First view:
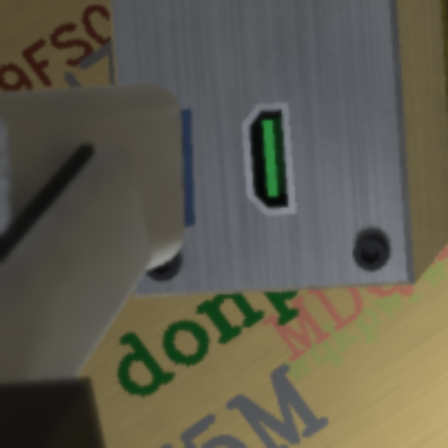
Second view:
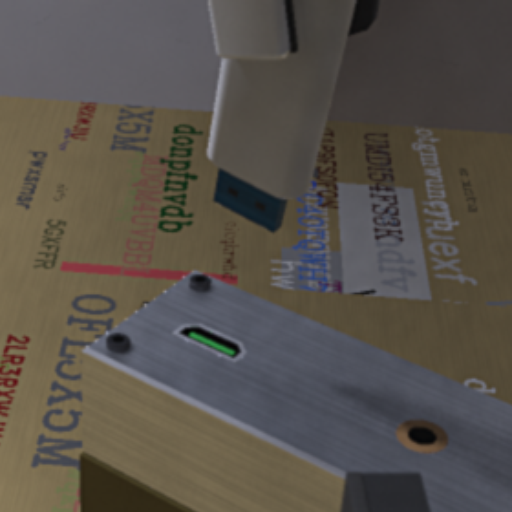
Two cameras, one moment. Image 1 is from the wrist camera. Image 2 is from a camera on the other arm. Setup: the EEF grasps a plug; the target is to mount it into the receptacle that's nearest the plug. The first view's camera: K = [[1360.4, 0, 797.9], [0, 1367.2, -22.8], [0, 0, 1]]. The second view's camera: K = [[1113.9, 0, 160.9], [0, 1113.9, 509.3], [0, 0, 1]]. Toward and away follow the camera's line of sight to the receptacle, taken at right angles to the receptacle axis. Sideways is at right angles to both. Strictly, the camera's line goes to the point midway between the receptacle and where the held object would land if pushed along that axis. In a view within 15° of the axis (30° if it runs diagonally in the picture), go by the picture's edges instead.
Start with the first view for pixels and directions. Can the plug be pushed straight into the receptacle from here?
No. Tilt the plug's back end 5 degrees down in the image and 6 degrees farther from the camera, pivoting on its tip. Move the plug 5.2 mm down in the image and 3.0 mm farther from the camera. Then slide it straight in.
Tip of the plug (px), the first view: [174, 167]
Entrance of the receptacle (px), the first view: [268, 159]
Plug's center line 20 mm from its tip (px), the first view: [106, 183]
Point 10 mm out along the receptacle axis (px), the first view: [243, 174]
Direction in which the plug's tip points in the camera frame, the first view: [-0.09, 0.05, 0.99]
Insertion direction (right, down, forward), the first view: [-0.04, -0.08, 1.00]
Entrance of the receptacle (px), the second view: [212, 340]
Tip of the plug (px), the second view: [249, 212]
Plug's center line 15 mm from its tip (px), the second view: [263, 143]
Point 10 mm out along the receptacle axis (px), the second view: [215, 300]
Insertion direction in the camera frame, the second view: [-0.04, 0.72, 0.69]
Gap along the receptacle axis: 32.4 mm
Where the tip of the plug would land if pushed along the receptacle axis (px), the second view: [234, 351]
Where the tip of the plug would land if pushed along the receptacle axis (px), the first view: [267, 118]
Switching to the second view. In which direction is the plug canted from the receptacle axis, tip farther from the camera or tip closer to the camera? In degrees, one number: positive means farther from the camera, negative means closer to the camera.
7
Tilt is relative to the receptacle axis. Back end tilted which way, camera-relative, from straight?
Toward the camera.
